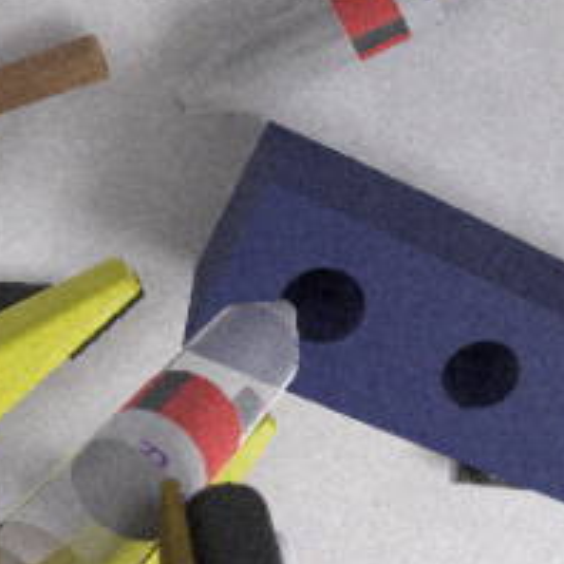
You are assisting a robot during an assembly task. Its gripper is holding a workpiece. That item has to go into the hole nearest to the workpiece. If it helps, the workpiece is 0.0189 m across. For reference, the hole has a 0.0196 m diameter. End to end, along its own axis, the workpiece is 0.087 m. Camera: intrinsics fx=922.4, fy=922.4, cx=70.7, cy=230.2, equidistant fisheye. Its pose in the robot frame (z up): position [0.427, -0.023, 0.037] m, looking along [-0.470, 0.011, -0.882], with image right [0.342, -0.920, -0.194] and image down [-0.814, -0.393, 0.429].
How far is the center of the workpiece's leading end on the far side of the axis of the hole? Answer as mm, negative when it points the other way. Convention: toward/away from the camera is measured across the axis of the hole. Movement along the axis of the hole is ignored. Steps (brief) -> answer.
Tip at (284, 311), hole at (322, 306)
Gap along the axis ≈ 16.5 mm
Pushed straight in, it lands at (284, 273)
Its miss has a component of 35.5 px toward the camera
Scale that way ≈ 3.94 px/mm
Offset = 35.5 / 3.94 = 9.0 mm
=> -9.0
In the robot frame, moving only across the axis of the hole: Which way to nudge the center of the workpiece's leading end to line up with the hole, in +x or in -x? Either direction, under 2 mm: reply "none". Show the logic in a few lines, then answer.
Move right ≈ 8.2 mm, along [0.50, -0.87, 0.00]
Move away from the camera ≈ 9.0 mm, along [-0.87, -0.50, 0.00]
x: 8.2 × 0.5 + 9.0 × -0.87 = -3.7 mm
=> -x
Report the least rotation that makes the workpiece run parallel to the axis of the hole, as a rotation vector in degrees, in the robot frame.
[21, 7, 0]
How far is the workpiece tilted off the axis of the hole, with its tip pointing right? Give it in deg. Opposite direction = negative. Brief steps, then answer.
Tip at (284, 311)
50 mm back along its center line: (171, 439)
If it were straight, that would be at (285, 470)
The difference has a component of 113.3 px left
At about 6.2 px/mm, that's 113.3 / 6.2 = 18.3 mm
Its tail end leans asin(18.3 / 50) = 21° that way, so its tip points right
=> 21
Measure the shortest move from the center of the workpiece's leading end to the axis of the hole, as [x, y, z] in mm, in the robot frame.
[-3.7, -11.6, 0.0]
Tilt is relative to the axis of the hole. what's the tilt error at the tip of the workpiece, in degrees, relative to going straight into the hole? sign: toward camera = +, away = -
-5°
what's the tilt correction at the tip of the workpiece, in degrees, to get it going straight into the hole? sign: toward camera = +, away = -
+5°
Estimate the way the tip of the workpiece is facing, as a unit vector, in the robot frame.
[0.11, -0.36, -0.93]
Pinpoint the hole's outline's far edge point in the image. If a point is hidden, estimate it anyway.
(324, 343)
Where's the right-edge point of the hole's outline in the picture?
(365, 303)
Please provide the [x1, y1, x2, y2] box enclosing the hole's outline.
[279, 267, 365, 343]
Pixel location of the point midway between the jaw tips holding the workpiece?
(77, 526)
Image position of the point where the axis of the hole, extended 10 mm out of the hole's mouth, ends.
(324, 329)
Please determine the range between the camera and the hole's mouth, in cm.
20.9 cm
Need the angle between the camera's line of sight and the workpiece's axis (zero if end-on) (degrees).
34
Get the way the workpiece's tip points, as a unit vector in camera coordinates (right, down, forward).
[0.55, -0.35, 0.76]
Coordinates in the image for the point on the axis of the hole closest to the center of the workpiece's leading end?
(325, 346)
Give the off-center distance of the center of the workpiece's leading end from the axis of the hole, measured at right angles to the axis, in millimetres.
12.2
